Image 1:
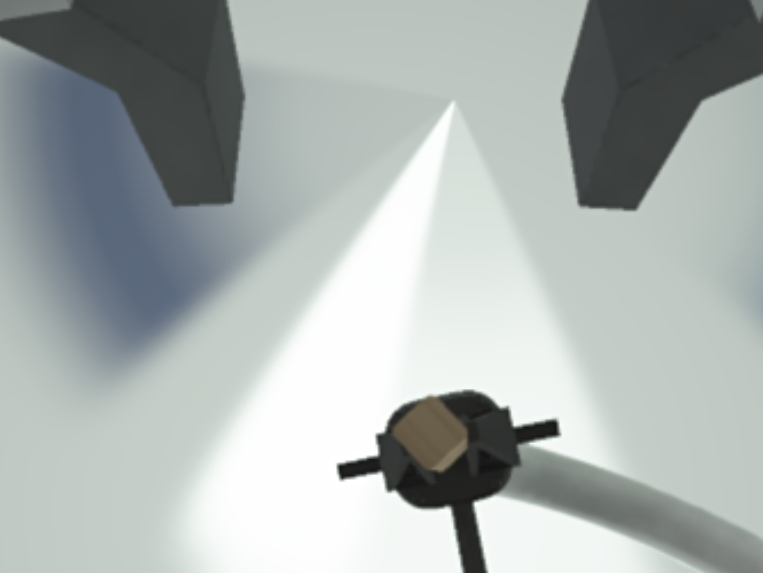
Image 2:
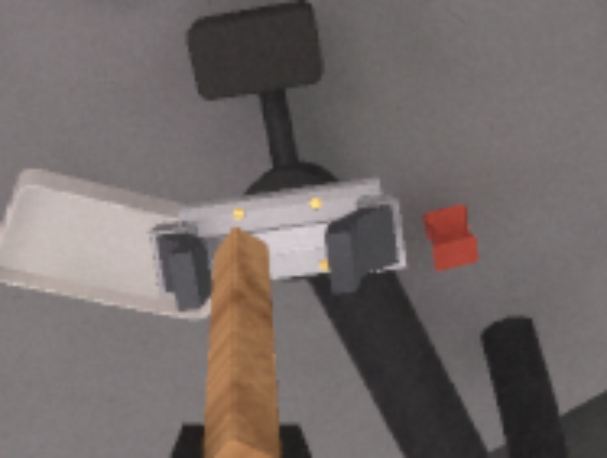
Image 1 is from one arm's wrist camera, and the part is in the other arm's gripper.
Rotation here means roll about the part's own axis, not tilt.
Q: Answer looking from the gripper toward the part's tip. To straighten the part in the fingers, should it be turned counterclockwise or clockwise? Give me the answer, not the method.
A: Counterclockwise

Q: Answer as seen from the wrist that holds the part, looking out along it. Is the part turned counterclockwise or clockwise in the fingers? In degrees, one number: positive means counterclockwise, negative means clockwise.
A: -32

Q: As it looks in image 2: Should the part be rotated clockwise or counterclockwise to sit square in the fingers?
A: Counterclockwise

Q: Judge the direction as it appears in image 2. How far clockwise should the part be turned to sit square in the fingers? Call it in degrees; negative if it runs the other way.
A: -32
